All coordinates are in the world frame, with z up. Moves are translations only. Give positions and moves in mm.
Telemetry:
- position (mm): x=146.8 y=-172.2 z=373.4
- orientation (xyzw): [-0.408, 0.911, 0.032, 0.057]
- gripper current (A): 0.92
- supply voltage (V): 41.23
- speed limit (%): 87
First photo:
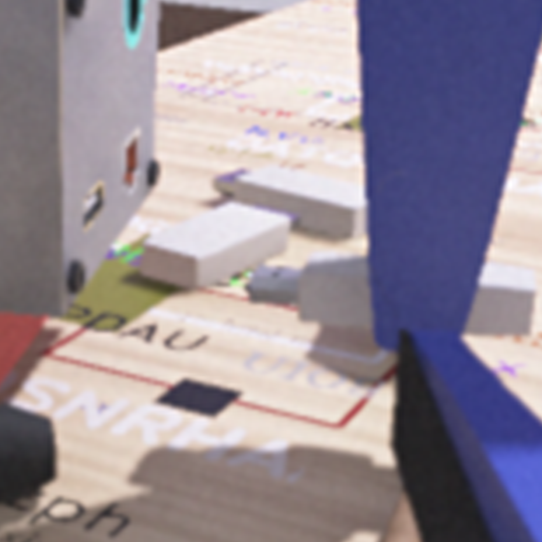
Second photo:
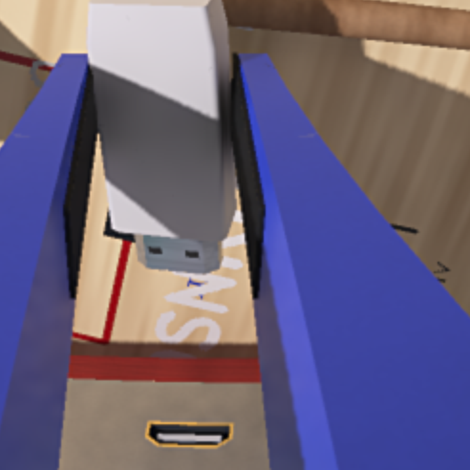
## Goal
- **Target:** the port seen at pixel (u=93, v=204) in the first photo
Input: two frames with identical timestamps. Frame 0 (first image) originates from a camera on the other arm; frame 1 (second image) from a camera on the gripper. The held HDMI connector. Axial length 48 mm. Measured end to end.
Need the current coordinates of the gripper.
x=146.8 y=-172.2 z=373.4

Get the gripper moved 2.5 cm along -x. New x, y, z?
x=121.8 y=-172.2 z=373.4
